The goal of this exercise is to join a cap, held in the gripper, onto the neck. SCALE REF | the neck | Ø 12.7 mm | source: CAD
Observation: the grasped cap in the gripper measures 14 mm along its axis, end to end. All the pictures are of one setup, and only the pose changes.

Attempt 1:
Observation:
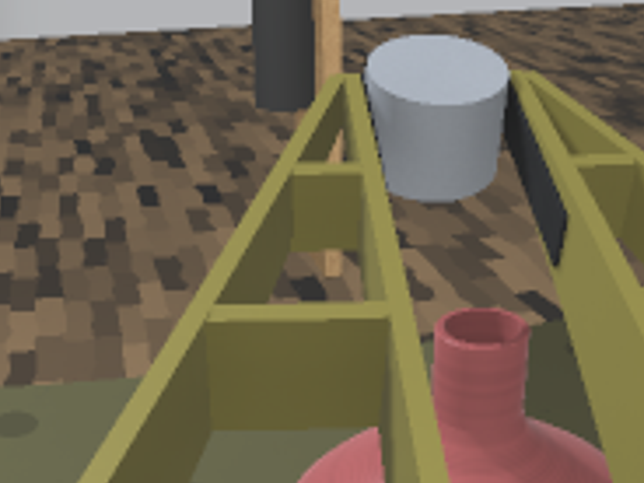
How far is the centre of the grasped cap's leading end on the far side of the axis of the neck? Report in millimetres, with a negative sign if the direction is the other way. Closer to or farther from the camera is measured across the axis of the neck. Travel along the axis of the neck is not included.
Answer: 2.1
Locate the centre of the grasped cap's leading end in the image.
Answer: [429, 162]
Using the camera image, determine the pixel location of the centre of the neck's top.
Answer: [482, 326]
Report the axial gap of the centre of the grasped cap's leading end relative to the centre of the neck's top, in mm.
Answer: 22.1 mm

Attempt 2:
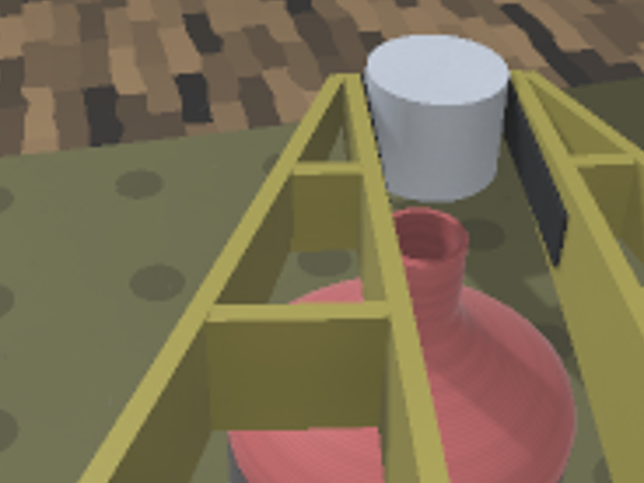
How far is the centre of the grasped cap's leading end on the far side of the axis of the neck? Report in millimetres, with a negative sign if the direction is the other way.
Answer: 0.0
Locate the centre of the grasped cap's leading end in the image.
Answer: [429, 162]
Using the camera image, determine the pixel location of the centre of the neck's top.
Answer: [421, 235]
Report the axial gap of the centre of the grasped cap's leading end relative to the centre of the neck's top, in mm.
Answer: 12.0 mm

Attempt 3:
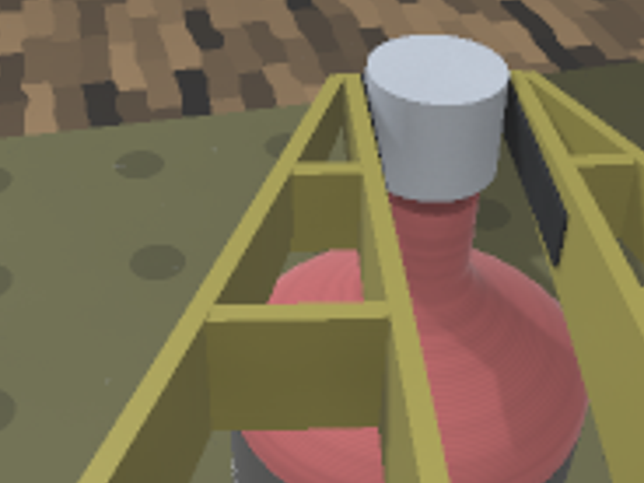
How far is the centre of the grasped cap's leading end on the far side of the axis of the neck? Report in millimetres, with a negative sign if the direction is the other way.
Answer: -0.1
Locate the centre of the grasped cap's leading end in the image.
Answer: [429, 162]
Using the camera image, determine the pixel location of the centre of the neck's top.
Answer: [431, 187]
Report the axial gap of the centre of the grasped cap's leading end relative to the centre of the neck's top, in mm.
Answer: 4.0 mm

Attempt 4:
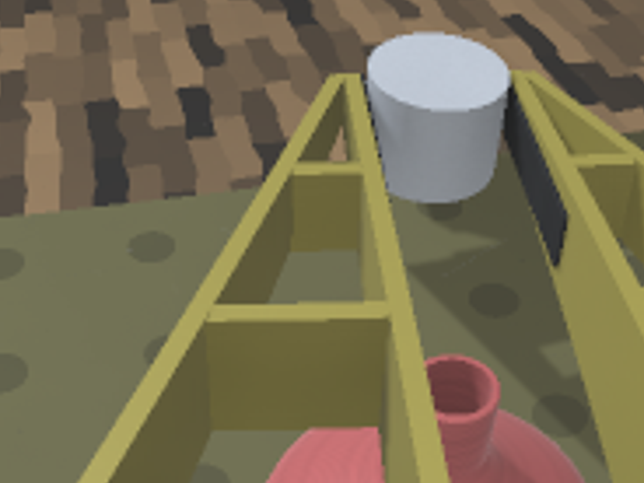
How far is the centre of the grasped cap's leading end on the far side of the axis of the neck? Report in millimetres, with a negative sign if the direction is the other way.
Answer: 12.8
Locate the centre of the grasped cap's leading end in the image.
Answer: [427, 161]
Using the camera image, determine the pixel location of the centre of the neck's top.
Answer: [454, 386]
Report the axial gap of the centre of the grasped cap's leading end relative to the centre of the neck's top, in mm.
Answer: 27.5 mm
